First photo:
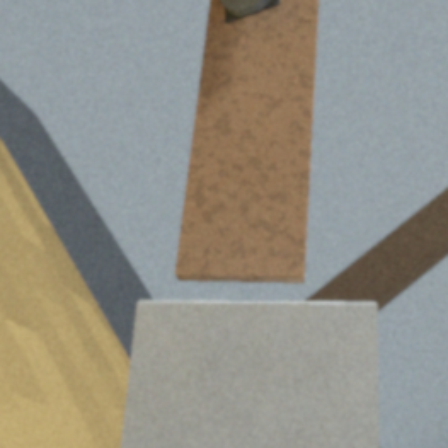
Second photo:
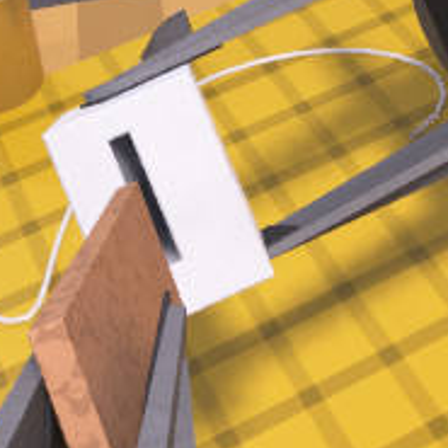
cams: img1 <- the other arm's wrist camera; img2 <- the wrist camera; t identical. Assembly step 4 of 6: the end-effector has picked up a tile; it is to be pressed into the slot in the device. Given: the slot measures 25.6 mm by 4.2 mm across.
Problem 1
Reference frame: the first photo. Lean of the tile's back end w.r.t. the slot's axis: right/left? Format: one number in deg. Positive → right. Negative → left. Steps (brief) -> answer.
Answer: Tip at (240, 279)
50 mm back along its center line: (259, 66)
If it were straight, that would be at (253, 62)
The difference has a component of 6.0 px right
At about 4.5 px/mm, that's 6.0 / 4.5 = 1.3 mm
Its back end leans asin(1.3 / 50) = 1° that way, so its tip points left
Final answer: 1
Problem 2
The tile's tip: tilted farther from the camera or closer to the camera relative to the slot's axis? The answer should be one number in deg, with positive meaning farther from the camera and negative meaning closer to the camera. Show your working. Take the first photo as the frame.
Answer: Tip at (240, 279)
50 mm back along its center line: (259, 66)
If it were straight, that would be at (253, 62)
The difference has a component of 3.6 px farther from the camera
At about 2.37 px/mm, that's 3.6 / 2.37 = 1.5 mm
Its back end leans asin(1.5 / 50) = 2° that way, so its tip points closer to the camera
Final answer: -2
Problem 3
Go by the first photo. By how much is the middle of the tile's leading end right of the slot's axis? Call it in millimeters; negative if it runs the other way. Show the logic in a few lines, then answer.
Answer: Tip at (240, 279), slot at (274, 325)
Gap along the axis ≈ 9.4 mm
Pushed straight in, it lands at (237, 326)
Its miss has a component of 37.5 px left
Scale that way ≈ 5.28 px/mm
Offset = 37.5 / 5.28 = 7.1 mm
Final answer: -7.1
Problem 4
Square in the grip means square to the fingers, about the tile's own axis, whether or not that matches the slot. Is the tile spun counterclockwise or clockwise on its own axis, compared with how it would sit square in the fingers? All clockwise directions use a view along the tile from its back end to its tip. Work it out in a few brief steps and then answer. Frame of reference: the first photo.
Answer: Across its tip, its midline runs from (176, 278) to (304, 280)
Square in the fingers, that would run from (186, 286) to (297, 271)
So it's rolled about 23° counterclockwise
Final answer: counterclockwise
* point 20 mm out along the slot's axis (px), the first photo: (278, 226)
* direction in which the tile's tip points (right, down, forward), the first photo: [-0.03, 0.88, -0.48]
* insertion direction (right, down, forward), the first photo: [-0.01, 0.89, -0.45]
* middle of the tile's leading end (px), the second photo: (152, 251)
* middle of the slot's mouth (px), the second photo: (144, 201)
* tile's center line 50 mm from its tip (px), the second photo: (128, 325)
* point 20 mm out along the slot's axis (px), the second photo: (141, 221)
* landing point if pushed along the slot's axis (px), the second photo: (153, 240)
